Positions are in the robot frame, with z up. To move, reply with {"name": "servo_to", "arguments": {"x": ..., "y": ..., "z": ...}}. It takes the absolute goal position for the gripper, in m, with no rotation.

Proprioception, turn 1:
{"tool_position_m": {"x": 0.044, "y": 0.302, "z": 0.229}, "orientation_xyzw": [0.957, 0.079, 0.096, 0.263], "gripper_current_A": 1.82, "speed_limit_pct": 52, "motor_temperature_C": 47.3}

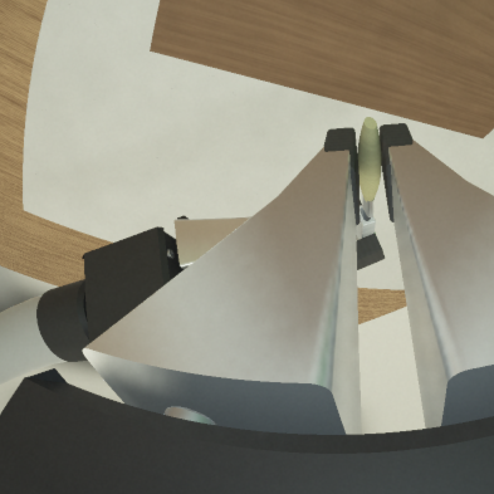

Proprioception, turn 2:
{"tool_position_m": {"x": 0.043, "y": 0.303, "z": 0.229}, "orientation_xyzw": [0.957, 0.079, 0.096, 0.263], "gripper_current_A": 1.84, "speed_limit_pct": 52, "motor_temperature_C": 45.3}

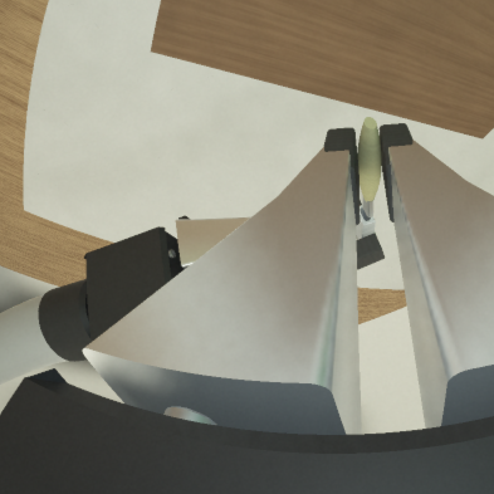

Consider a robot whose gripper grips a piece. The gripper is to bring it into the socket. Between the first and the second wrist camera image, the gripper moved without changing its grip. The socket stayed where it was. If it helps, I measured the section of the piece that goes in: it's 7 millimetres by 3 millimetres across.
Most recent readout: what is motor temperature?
45.3 C

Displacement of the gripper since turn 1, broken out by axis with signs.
{"x": -0.001, "y": 0.001, "z": 0.000}
